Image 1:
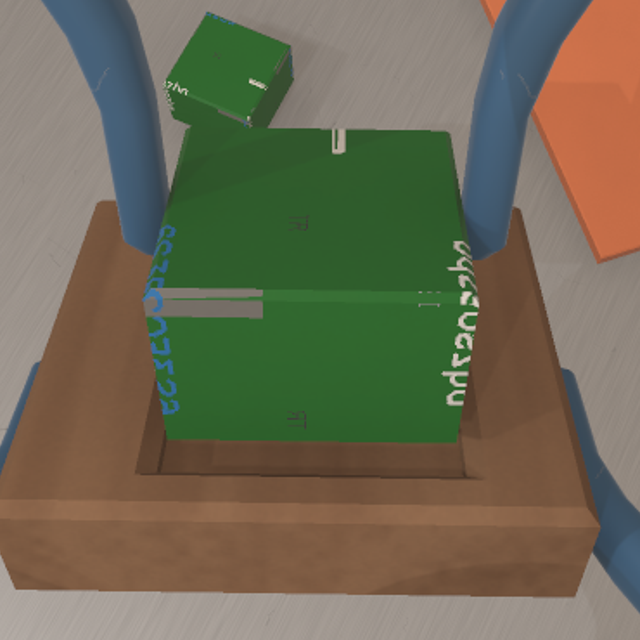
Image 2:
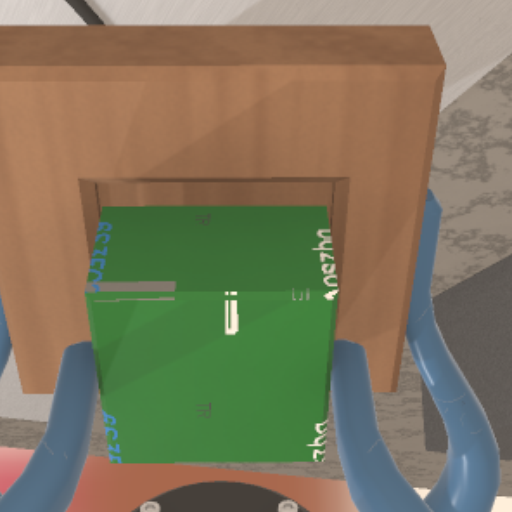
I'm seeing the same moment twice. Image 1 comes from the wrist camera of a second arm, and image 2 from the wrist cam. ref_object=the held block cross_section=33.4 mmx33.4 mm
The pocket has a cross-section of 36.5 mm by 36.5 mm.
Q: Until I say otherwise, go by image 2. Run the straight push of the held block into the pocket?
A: Yes. It's lined up and straight, so push it straight in.
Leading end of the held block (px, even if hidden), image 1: (315, 348)
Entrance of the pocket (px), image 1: (315, 355)
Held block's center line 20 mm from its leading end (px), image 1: (315, 219)
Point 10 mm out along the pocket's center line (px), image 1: (315, 296)
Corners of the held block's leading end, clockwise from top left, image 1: (206, 270), (429, 273), (448, 442), (176, 438)
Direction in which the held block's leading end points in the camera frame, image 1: [-0.01, 0.72, 0.69]
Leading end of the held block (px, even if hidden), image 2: (217, 291)
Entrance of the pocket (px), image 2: (217, 286)
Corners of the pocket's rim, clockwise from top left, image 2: (92, 189), (336, 189), (322, 368), (116, 370)
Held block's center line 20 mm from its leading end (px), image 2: (214, 375)
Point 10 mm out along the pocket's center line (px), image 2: (216, 326)
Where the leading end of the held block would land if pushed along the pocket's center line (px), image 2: (217, 286)
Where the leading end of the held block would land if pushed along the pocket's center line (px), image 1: (315, 355)
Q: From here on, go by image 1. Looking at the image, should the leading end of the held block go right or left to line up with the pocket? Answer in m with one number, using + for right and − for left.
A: 0.000
